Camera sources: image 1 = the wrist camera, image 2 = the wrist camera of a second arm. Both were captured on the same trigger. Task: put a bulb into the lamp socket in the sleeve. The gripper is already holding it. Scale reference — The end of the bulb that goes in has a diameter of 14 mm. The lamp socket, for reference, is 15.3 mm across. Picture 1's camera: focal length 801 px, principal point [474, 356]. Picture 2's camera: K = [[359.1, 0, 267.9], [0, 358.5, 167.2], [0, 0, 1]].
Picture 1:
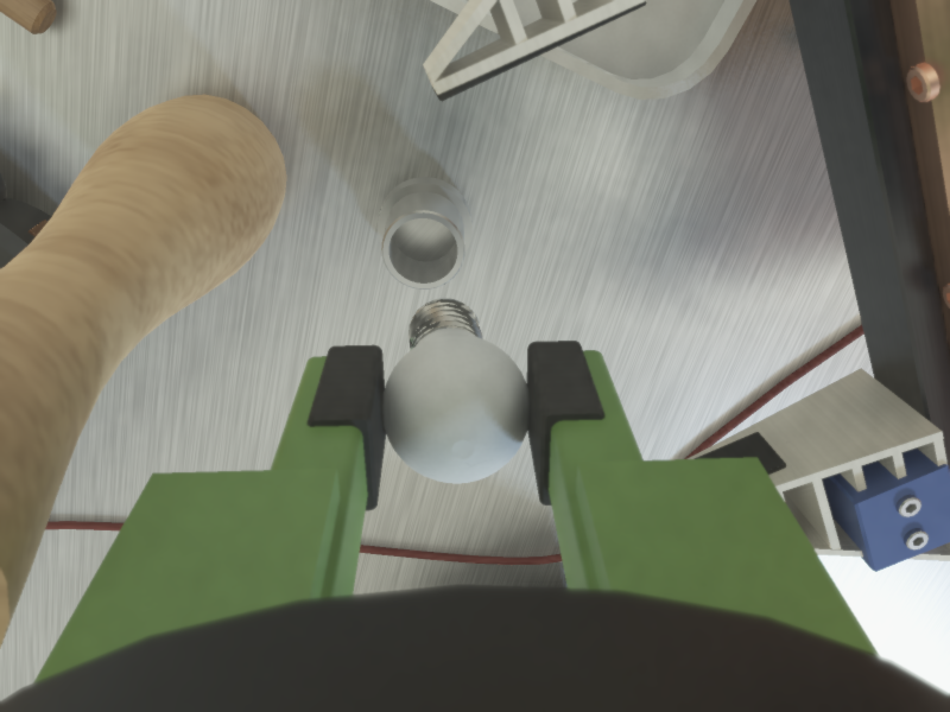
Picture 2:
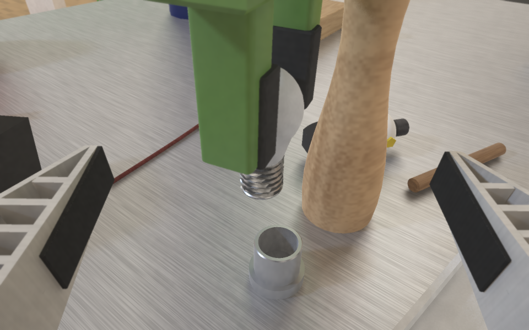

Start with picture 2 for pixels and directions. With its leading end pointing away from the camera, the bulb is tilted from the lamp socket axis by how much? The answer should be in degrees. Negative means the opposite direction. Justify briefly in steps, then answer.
Leading end at [262, 185]
10 mm back along its center line: [261, 161]
If it were straight, that would be at [262, 160]
The difference has a component of 1.2 px towards the camera
At about 1.94 px/mm, that's 1.2 / 1.94 = 0.6 mm
Its tail end leans asin(0.6 / 10) = 3° that way, so its leading end points away from the camera
Answer: 3

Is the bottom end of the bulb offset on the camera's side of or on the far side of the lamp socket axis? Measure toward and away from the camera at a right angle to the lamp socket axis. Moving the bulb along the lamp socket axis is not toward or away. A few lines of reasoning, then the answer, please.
Picture 2: leading end at [262, 185], lamp socket at [278, 241]
Picture 1: leading end at [444, 329], lamp socket at [423, 251]
Let g be the gap along the axis, d the offset away from picture 2's camera, and s the offset to the right in picture 2
s ≈ -6.4 mm
In picture 2 it looks 17.4 mm out along the axis: 0.66 g + 0.75 d + 0.03 s = 17.4
In picture 1 it looks 5.1 mm across the axis (right is positive): -0.89 d - 0.45 s = 5.1
Solving: g = 29.5 mm, d = -2.5 mm
Answer: Camera's side
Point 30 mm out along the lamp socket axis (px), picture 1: [419, 306]
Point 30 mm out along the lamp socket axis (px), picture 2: [281, 180]
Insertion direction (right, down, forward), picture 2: [-0.02, 0.79, 0.61]
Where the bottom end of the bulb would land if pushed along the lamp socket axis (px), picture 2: [261, 246]
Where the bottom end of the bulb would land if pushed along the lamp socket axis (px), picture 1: [444, 272]

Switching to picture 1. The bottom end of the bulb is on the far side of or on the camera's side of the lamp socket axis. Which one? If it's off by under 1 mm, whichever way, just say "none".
Far side

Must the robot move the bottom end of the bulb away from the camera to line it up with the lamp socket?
No

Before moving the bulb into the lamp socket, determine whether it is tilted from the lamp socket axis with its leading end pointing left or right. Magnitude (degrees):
Left, 4°
